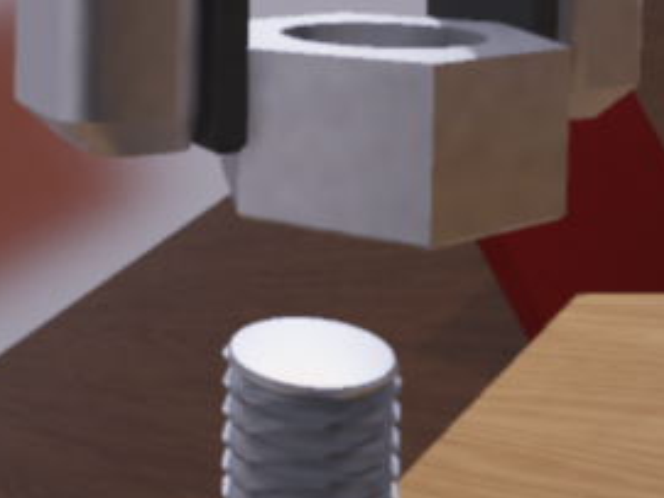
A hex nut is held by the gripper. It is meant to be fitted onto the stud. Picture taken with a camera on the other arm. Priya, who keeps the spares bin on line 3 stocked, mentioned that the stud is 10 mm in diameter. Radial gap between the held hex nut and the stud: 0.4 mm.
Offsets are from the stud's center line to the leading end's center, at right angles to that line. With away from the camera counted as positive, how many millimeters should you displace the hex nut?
2.7 mm

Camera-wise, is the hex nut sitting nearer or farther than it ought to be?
nearer

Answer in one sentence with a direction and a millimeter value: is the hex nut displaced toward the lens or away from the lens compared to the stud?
It is displaced 2.7 mm toward the lens.

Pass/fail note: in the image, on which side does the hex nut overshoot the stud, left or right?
Right

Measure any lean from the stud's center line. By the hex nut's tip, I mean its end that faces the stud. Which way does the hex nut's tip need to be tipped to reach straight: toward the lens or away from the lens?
Toward the lens, by 2°.

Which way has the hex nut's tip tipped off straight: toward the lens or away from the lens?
Away from the lens, by 2°.
